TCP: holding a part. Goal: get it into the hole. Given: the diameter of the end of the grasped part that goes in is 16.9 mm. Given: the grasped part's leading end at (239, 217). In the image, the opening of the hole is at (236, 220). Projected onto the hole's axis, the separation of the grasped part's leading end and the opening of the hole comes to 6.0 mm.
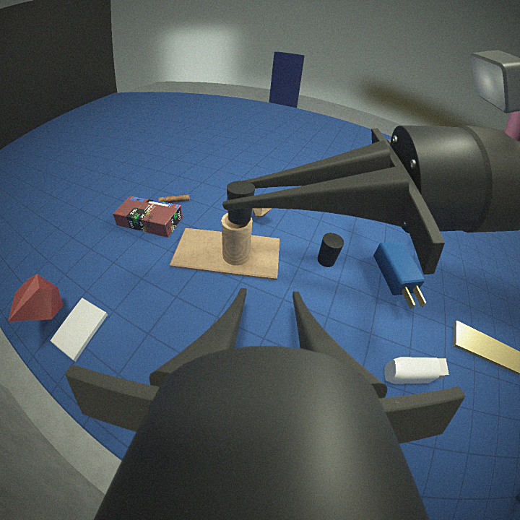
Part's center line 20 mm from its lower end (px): (240, 192)
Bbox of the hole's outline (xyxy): [224, 212, 249, 228]
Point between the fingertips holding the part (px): (227, 195)
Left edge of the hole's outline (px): (224, 220)
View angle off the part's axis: 55°
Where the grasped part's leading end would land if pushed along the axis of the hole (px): (239, 224)

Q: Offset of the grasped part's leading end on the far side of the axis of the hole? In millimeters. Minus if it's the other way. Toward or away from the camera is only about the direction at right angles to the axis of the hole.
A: -4.6

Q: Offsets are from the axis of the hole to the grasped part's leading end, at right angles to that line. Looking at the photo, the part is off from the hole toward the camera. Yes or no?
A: Yes

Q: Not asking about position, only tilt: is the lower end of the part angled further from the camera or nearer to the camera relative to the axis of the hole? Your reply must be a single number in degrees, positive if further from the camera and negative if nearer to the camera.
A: -3

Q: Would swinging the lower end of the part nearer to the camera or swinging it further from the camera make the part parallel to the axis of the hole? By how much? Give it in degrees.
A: Further, 3°
